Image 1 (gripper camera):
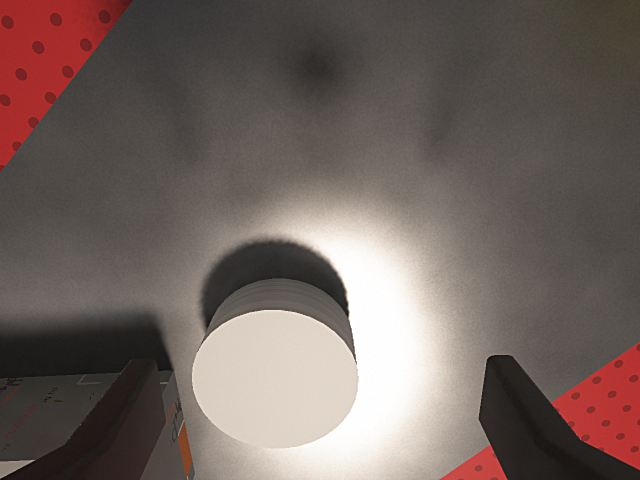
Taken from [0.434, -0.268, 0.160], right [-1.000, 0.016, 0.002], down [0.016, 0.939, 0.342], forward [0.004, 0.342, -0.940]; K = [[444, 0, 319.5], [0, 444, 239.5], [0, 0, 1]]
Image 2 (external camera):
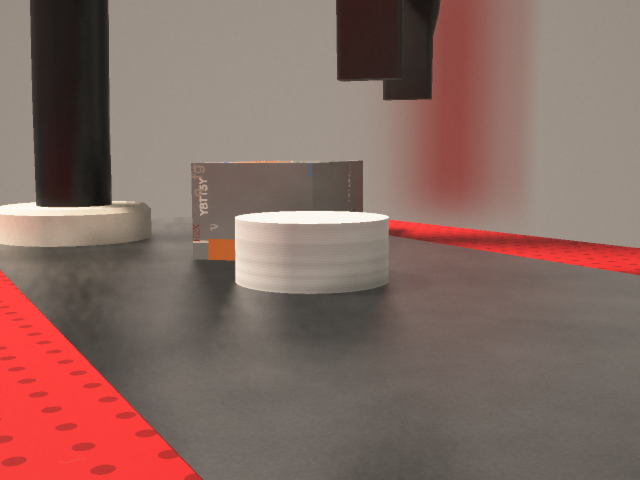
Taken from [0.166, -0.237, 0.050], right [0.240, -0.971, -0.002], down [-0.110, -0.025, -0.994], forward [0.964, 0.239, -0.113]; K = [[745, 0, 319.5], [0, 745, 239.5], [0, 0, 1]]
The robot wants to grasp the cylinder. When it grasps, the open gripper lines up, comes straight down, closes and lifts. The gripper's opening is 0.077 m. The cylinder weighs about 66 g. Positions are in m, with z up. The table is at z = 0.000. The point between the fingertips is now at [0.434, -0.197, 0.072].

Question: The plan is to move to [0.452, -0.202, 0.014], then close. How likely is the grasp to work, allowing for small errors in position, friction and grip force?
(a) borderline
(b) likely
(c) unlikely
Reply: c
